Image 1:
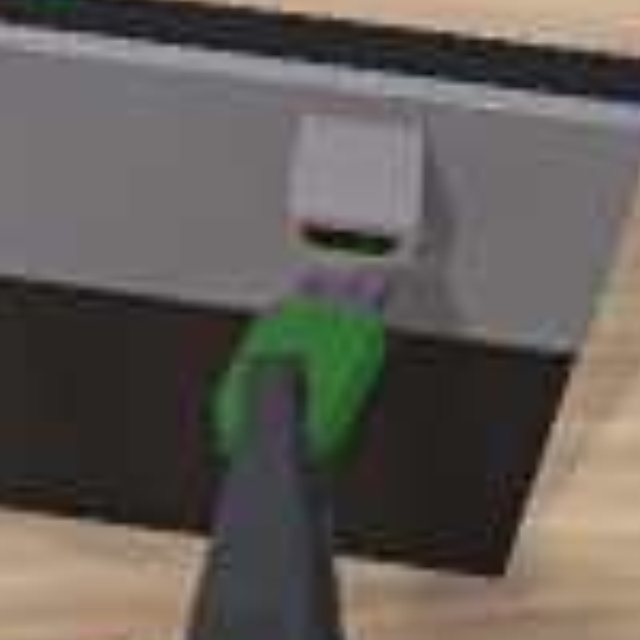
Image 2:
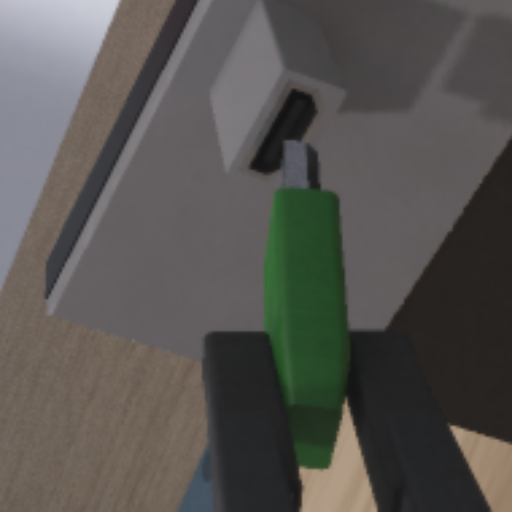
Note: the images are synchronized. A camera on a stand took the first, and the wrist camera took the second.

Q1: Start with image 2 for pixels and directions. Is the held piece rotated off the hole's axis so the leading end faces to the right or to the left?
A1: right
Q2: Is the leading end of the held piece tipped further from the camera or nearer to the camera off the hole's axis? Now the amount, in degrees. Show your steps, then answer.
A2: If it were straight, the held piece would be seen about 39° from end-on
It's seen about 53° from end-on
Its back end leans 53 - 39 = 14° further from the camera, so its leading end points nearer to the camera
Answer: nearer, 14°
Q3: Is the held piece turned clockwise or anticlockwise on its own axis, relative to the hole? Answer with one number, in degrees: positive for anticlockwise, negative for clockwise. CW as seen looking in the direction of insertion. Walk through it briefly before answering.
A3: Across its leading end, its midline runs from [280, 171] to [314, 174]
Matched to the hole, that would run from [282, 167] to [312, 177]
So it's rolled about 23° anticlockwise
Answer: 23
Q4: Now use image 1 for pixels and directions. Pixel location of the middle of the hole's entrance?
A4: [350, 241]
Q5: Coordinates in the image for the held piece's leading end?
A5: [347, 283]
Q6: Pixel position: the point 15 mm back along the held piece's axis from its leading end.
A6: [312, 351]
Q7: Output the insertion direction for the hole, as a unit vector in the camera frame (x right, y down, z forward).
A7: [0.19, -0.77, 0.61]
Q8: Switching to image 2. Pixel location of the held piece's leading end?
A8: [297, 172]
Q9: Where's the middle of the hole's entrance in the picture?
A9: [285, 134]
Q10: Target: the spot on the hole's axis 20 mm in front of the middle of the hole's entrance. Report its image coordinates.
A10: [314, 229]
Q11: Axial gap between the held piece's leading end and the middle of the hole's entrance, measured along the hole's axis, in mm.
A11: 8.7 mm
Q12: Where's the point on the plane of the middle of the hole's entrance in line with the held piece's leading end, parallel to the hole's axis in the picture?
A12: [285, 134]
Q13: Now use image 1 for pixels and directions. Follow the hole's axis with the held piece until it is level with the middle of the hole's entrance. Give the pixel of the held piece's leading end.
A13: [350, 241]
